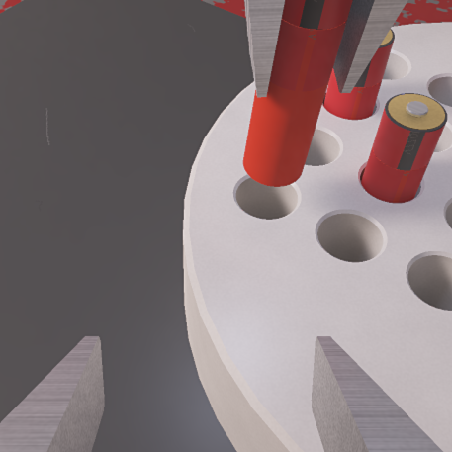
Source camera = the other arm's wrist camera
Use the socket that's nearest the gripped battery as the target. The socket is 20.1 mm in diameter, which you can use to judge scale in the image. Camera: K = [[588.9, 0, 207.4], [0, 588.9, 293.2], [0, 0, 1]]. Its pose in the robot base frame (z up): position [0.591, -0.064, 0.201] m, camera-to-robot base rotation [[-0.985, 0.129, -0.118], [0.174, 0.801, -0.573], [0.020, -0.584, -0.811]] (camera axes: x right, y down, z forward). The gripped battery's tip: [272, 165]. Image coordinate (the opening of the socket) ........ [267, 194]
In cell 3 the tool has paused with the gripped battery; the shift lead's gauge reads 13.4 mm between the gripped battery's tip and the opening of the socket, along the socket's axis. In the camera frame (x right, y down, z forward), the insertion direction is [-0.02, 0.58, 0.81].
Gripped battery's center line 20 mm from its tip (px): [285, 112]
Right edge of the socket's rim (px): [298, 198]
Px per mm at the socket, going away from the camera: 2.2
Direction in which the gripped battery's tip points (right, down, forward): [-0.08, 0.56, 0.82]
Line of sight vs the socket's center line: 45.8 deg
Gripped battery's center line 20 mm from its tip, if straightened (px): [280, 110]
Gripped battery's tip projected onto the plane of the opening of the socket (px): [268, 197]
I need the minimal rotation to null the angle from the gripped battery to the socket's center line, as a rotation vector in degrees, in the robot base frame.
[2, 3, 0]
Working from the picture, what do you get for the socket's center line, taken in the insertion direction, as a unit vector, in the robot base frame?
[0.00, 0.00, -1.00]
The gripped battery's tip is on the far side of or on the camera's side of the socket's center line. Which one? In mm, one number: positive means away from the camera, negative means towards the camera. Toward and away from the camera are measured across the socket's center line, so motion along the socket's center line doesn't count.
-1.4
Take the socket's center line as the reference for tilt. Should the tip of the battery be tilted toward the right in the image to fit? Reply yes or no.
yes
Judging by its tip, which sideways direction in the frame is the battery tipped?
Left
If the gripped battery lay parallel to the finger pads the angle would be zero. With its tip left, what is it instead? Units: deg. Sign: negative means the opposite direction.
3.4
